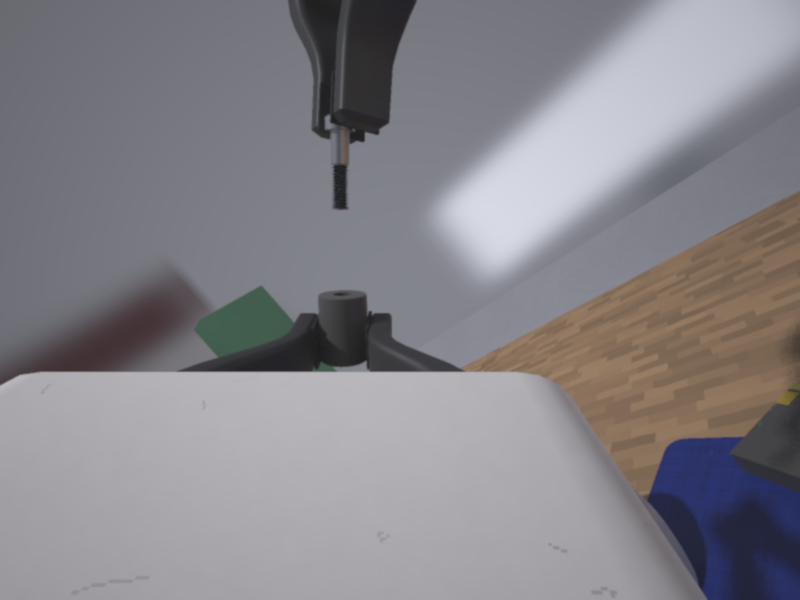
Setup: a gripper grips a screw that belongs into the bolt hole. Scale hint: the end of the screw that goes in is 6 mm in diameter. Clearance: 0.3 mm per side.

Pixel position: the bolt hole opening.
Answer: (342, 294)

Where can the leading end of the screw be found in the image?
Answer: (340, 209)

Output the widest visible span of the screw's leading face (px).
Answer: 18 px

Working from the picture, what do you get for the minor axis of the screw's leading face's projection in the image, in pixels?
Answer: 1 px

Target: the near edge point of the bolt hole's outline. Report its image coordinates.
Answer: (342, 295)

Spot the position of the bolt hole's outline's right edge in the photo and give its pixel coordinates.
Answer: (352, 293)

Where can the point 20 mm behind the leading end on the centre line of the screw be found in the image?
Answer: (340, 144)

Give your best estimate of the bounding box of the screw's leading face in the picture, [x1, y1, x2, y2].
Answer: [331, 208, 349, 209]

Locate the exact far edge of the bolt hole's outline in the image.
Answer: (342, 292)

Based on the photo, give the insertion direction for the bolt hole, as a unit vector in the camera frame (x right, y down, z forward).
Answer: [0.00, 0.98, 0.21]

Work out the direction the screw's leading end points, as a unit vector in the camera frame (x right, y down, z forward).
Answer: [-0.04, 0.96, 0.28]

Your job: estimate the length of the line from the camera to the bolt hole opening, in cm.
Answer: 14.0 cm

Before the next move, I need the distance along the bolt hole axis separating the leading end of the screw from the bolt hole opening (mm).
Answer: 29 mm

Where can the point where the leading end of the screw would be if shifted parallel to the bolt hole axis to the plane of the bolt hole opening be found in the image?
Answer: (343, 295)

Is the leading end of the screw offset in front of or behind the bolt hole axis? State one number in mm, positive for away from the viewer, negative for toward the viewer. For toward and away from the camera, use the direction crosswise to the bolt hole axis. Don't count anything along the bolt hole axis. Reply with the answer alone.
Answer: -2

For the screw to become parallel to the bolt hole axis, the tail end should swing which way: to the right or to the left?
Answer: left

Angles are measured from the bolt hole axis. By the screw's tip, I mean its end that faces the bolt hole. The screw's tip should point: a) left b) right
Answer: b

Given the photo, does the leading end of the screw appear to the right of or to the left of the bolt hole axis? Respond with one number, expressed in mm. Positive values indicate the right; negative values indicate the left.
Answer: 0
